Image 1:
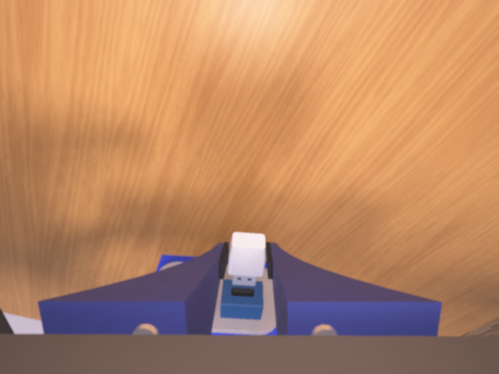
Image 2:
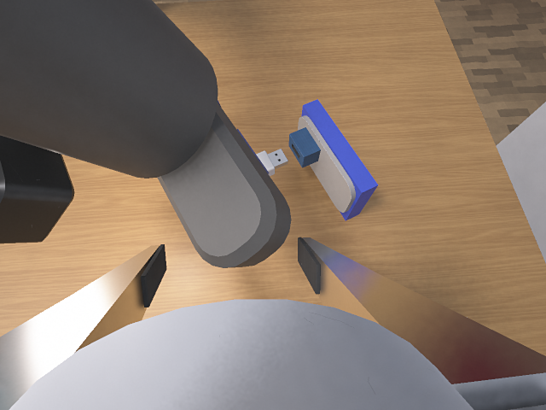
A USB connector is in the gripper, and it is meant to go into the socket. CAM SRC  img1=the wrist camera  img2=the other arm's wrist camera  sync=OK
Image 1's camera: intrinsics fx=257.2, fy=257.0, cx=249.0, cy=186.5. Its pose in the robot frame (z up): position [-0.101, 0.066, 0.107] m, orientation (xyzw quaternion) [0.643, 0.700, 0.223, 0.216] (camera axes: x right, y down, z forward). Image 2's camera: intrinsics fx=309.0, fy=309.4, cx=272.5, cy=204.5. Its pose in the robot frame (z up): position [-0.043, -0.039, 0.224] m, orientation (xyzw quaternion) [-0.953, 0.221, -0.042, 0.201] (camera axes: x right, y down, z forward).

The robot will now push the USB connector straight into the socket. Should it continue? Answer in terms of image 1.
Yes. It's lined up and straight, so guide it straight in.
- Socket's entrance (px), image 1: (242, 292)
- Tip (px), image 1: (243, 281)
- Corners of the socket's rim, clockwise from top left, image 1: (231, 287), (254, 288), (254, 297), (230, 295)
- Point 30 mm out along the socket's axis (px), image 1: (246, 256)
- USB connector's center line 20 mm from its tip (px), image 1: (246, 257)
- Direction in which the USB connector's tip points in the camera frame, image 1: [-0.08, 0.80, 0.59]
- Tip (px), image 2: (284, 156)
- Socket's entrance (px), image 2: (295, 151)
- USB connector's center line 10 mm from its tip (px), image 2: (272, 161)
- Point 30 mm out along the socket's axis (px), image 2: (259, 166)
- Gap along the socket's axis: 9.3 mm
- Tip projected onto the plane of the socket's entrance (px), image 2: (295, 151)
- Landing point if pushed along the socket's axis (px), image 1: (242, 291)
